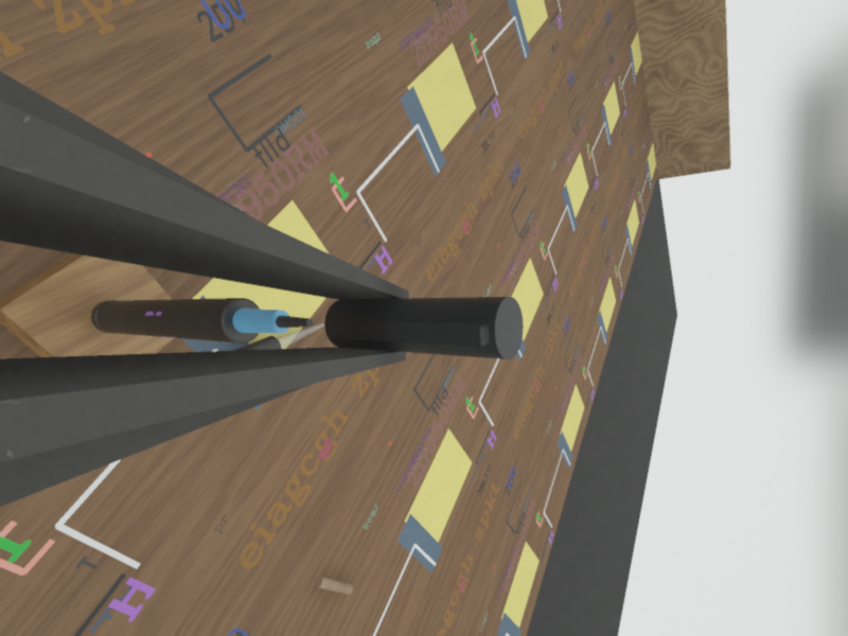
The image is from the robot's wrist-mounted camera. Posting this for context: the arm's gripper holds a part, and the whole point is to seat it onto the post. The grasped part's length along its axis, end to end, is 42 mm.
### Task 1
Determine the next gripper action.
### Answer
It's lined up and straight, so slide it straight on.
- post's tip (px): (309, 322)
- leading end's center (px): (342, 323)
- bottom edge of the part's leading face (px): (341, 347)
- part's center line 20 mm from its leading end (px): (410, 325)
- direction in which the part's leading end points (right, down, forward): [-0.80, -0.03, 0.60]
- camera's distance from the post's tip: 11.7 cm
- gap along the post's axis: 11.3 mm
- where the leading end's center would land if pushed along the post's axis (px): (309, 322)
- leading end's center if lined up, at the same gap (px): (342, 323)
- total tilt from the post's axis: 0 degrees
